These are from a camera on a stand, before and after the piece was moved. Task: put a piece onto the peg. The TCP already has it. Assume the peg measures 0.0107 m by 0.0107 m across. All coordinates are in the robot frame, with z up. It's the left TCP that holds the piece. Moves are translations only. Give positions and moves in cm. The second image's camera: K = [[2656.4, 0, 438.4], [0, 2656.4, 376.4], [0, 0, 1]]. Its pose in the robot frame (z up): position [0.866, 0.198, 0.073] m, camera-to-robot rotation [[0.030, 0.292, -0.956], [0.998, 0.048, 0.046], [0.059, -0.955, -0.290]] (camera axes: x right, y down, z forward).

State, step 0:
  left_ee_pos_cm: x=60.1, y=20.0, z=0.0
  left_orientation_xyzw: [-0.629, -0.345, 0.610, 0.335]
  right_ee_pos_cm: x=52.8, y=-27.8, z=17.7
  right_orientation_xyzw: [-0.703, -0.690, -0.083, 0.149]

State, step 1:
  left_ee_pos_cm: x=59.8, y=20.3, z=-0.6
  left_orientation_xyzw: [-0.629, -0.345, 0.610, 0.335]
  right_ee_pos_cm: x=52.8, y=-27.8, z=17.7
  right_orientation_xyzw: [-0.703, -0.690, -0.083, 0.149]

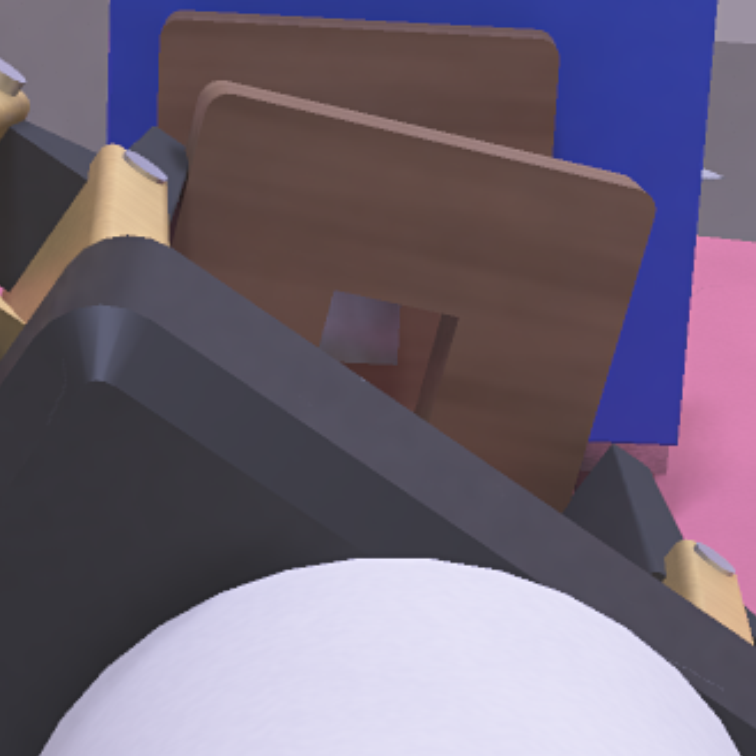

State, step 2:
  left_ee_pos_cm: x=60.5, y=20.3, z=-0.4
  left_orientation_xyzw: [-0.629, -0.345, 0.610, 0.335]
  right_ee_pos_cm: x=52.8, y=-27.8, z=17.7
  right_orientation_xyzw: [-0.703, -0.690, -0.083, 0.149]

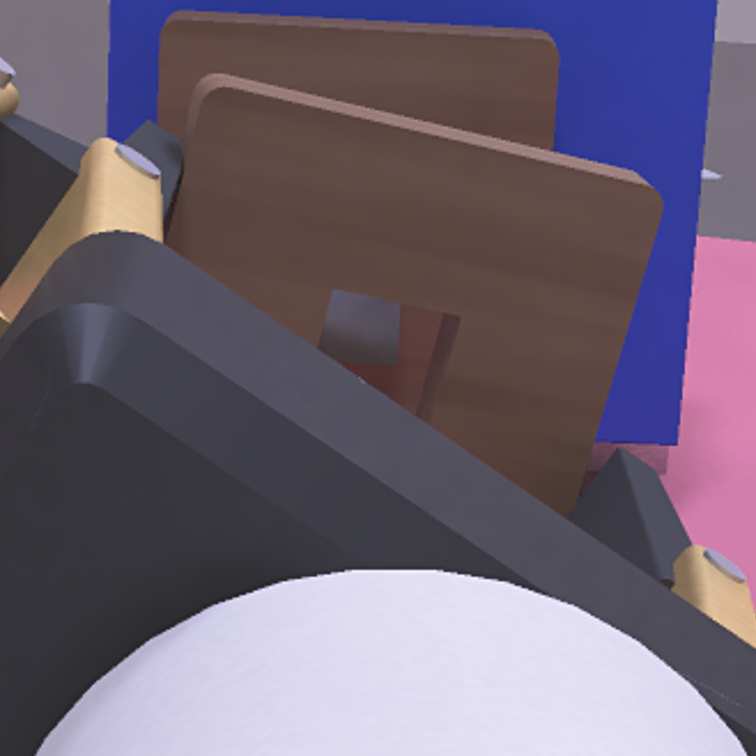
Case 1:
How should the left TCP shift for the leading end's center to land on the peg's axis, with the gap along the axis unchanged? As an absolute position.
x=60.5, y=20.1, z=-0.4
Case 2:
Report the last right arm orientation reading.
[-0.703, -0.690, -0.083, 0.149]
